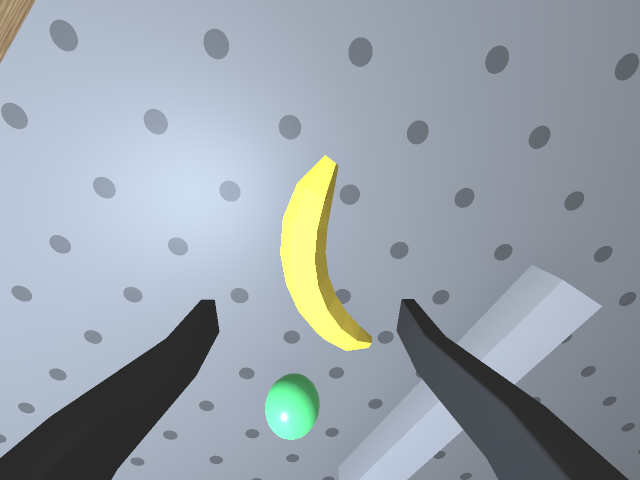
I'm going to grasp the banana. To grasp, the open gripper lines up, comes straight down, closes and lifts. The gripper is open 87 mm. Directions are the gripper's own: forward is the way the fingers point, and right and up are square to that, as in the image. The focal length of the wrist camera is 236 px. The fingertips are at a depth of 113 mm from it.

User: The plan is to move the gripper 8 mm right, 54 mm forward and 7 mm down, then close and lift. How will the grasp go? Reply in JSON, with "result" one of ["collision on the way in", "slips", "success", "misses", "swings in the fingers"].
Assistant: {"result": "success"}
